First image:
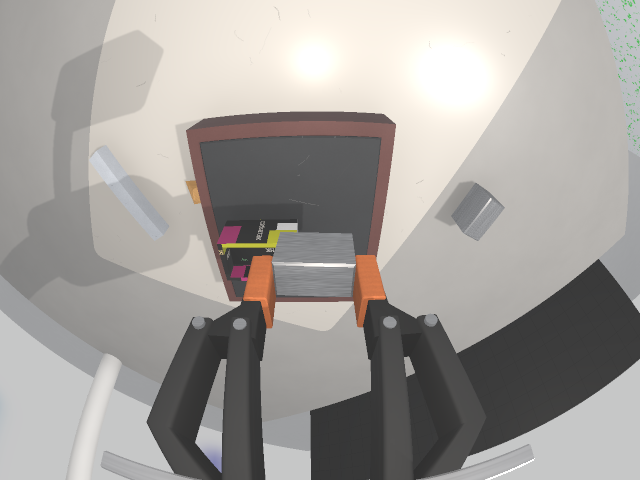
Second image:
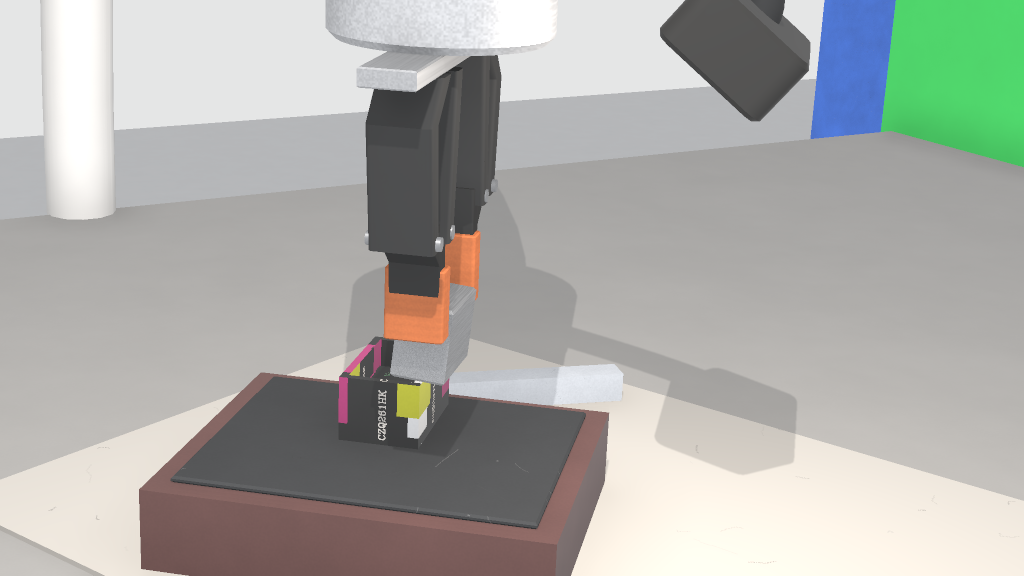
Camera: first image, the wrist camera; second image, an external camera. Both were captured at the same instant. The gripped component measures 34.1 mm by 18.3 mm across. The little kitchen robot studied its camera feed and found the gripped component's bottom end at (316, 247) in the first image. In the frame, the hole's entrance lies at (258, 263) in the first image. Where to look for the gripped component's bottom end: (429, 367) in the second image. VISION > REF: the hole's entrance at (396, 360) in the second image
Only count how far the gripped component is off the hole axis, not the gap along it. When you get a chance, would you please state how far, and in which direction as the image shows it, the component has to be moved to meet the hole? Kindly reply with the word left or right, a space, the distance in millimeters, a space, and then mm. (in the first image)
left 30 mm
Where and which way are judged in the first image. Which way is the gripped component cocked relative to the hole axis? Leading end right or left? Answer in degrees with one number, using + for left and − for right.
-4
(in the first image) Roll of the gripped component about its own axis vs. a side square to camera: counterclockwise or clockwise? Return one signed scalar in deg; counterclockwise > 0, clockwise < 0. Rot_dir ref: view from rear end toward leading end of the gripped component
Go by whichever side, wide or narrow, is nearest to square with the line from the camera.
4
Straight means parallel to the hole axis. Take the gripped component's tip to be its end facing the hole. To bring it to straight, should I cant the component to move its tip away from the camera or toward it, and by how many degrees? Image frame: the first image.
Tip toward the camera, 4°
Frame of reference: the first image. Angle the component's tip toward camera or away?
toward
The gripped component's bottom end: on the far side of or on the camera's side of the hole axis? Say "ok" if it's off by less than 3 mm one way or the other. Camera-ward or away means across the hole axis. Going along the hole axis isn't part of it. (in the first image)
camera's side
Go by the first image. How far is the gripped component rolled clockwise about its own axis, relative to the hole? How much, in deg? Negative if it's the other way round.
0
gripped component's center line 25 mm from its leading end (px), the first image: (313, 280)
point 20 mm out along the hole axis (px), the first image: (253, 288)
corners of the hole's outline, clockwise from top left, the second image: (380, 339), (441, 346), (413, 382), (349, 375)
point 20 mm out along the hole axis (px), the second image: (397, 307)
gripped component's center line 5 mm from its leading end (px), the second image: (431, 353)
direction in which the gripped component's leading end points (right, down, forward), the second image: [-0.14, 0.95, 0.26]
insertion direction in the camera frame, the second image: [-0.04, 0.95, 0.30]
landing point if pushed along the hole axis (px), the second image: (428, 399)
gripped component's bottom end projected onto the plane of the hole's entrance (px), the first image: (315, 233)
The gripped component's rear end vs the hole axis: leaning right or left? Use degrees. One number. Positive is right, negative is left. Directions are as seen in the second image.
6
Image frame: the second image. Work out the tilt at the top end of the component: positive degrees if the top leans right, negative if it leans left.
+6°
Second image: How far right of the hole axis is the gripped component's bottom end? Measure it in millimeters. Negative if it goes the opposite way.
12
